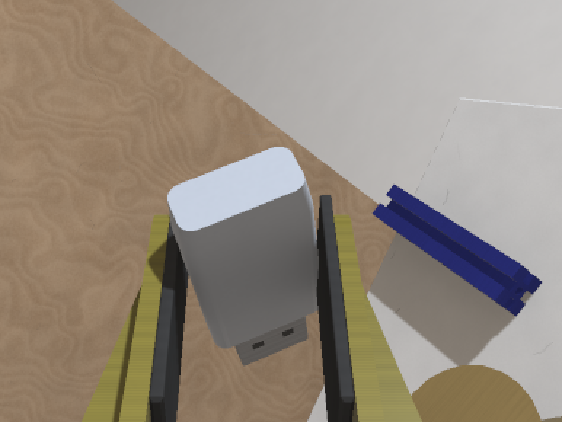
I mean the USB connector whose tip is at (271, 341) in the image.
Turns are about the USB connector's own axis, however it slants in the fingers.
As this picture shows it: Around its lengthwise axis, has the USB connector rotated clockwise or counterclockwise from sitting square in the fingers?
Counterclockwise
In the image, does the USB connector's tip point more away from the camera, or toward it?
Away
